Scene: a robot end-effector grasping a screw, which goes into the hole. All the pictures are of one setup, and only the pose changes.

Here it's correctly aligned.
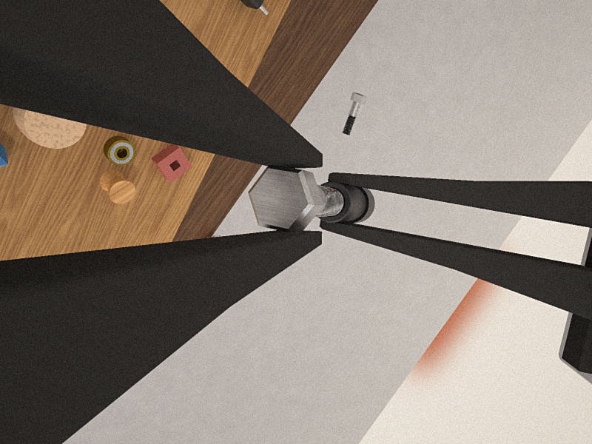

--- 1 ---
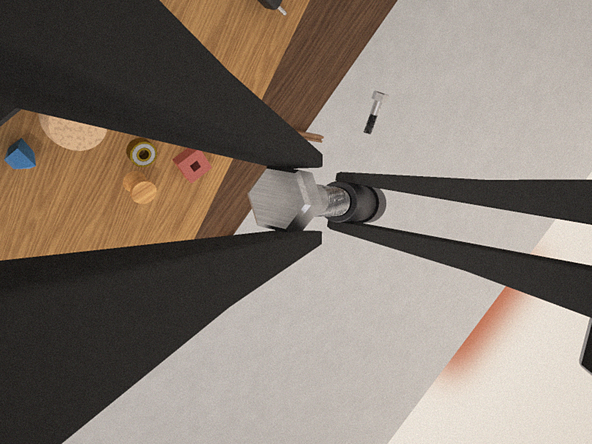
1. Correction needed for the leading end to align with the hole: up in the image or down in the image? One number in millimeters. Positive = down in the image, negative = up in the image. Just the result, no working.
0.0

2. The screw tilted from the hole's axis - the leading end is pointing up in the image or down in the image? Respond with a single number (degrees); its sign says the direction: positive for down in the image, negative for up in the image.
0
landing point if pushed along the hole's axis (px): (337,201)

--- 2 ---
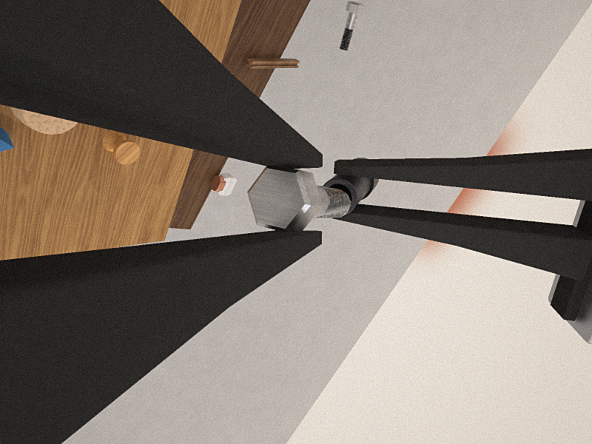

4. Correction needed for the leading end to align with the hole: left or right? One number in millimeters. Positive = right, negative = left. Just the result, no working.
-2.8

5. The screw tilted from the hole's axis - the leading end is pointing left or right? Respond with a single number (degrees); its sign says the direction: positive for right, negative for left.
5
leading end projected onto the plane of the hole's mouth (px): (344,196)

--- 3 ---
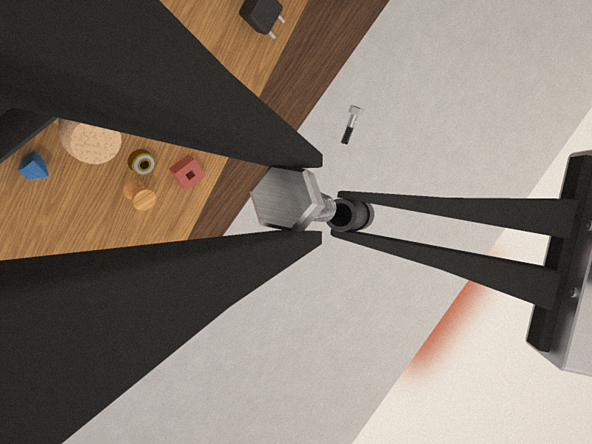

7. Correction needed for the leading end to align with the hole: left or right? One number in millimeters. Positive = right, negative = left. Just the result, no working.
-2.7

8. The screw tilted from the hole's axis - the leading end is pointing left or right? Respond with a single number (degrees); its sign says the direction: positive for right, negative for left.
-4
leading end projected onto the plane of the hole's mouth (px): (345,208)

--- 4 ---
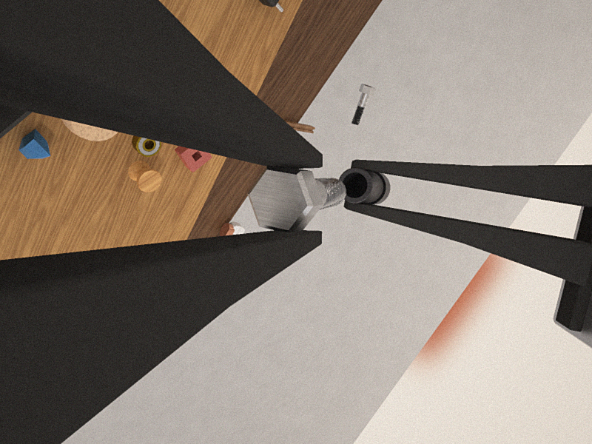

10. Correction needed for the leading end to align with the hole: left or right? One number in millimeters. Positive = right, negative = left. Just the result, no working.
2.4

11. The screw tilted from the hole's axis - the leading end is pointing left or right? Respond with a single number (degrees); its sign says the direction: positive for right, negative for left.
1
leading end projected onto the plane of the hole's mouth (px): (349,192)

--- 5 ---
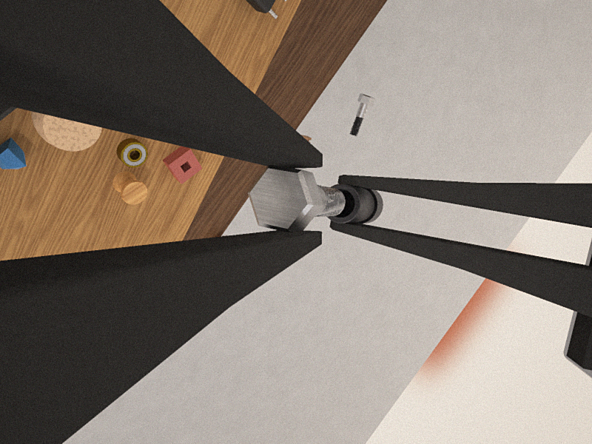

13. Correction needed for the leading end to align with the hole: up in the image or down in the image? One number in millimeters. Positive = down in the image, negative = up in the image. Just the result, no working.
0.4

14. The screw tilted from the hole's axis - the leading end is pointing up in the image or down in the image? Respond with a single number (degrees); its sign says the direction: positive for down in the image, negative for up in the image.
0
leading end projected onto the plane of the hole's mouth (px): (337,202)

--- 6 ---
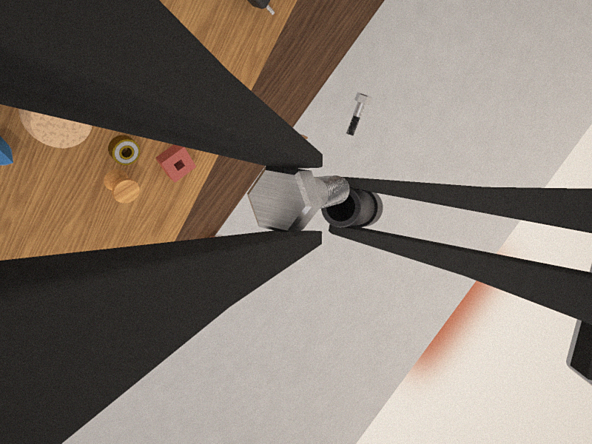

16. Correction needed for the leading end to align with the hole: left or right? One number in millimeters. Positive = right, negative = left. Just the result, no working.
1.5

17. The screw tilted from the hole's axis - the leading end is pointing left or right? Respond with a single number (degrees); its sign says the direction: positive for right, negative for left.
3
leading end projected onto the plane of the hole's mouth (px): (337,189)
